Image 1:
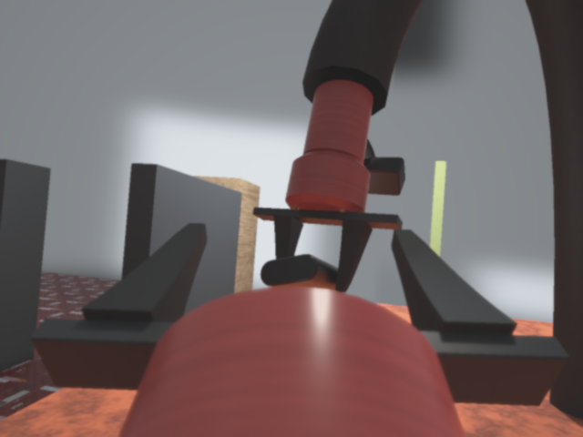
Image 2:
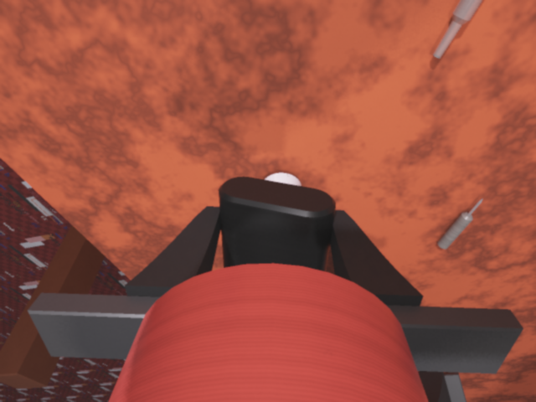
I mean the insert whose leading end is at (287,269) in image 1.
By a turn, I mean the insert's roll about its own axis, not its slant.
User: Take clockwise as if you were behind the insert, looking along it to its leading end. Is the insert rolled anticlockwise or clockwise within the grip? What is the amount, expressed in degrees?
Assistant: 16° clockwise
